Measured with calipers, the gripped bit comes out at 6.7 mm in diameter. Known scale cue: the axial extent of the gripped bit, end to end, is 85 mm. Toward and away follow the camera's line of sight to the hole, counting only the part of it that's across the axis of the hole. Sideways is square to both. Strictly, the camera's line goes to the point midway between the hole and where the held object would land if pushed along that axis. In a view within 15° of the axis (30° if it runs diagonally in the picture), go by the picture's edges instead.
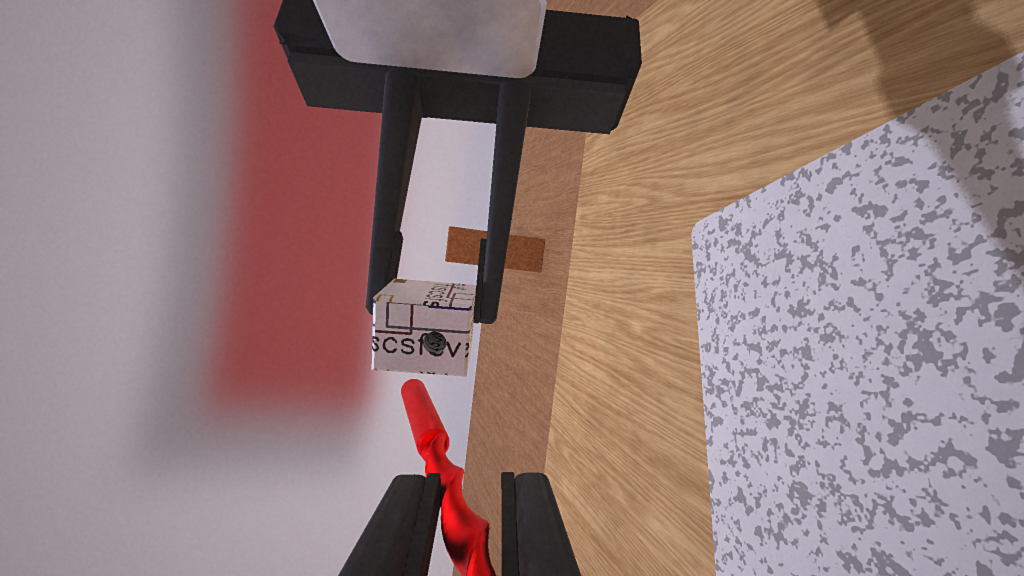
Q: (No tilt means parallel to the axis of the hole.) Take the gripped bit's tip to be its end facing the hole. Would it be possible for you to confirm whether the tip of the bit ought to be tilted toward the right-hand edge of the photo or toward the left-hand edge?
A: It ought to be tilted toward the right-hand edge.
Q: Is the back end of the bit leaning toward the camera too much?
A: Yes
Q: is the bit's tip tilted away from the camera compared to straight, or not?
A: yes
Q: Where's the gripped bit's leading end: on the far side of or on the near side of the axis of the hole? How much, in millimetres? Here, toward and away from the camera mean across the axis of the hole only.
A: 11.1 mm to the far side
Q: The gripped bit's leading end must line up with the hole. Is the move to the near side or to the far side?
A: Near side
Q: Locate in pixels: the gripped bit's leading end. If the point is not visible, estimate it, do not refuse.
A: x=412, y=389
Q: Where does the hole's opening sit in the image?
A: x=434, y=342
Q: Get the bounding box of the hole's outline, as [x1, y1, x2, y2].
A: [423, 331, 446, 353]
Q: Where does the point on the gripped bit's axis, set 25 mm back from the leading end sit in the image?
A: x=425, y=422
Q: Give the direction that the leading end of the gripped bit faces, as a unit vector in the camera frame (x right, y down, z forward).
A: [-0.31, -0.09, 0.95]
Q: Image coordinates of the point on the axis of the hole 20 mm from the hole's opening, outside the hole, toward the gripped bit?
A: x=424, y=367
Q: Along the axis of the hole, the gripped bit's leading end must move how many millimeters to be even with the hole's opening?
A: 10.9 mm
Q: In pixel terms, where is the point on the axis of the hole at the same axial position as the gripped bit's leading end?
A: x=429, y=355
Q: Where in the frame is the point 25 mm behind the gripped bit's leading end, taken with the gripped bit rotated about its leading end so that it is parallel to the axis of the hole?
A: x=393, y=435
